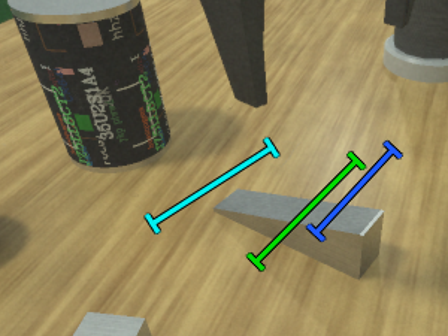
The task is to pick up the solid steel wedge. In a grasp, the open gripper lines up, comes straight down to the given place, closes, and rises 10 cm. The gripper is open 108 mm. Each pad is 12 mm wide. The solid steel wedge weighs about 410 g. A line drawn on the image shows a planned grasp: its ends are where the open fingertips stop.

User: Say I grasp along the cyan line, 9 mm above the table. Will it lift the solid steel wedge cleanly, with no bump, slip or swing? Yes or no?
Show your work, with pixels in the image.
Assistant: Open fingertips: (152, 223) and (271, 147)
Way in: clear.
Between the pads: nothing. They close 24 mm to the side of it.
Answer: No
